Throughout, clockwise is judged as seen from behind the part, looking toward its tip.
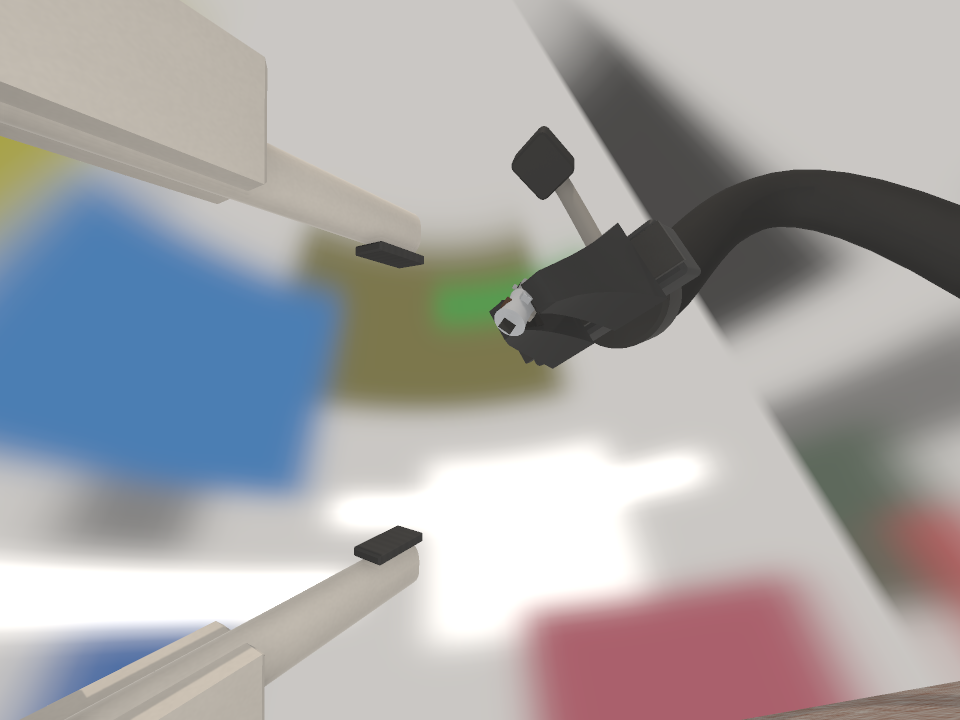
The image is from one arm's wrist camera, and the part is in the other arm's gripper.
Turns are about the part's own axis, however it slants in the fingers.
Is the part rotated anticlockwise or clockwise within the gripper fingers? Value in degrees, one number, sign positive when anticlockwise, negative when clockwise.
-15
